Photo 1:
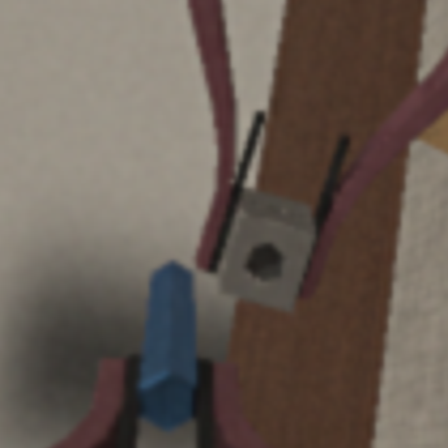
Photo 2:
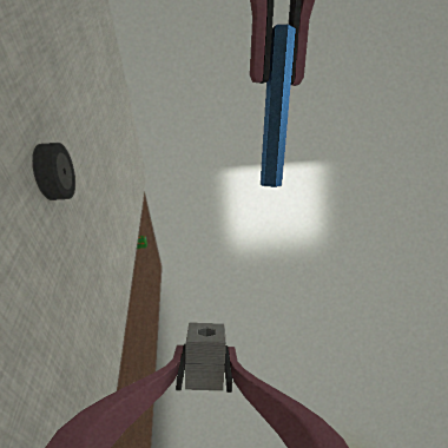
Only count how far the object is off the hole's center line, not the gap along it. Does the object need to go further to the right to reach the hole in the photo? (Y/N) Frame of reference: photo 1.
Y
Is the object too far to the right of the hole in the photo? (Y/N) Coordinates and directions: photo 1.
N
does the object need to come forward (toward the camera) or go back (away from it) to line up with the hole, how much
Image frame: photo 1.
back, 16.7 mm
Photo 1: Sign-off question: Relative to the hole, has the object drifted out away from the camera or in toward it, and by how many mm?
In toward the camera, 16.7 mm
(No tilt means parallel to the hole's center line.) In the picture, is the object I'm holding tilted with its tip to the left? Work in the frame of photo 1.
Yes
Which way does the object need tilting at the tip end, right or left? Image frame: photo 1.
Right
